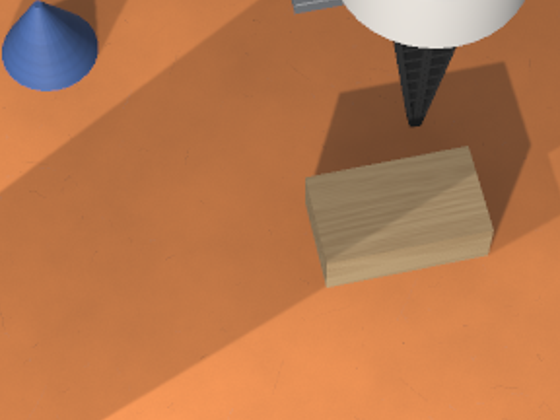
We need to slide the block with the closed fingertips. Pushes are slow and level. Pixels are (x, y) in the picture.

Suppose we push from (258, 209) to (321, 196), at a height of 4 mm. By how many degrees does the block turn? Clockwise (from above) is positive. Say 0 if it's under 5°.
7
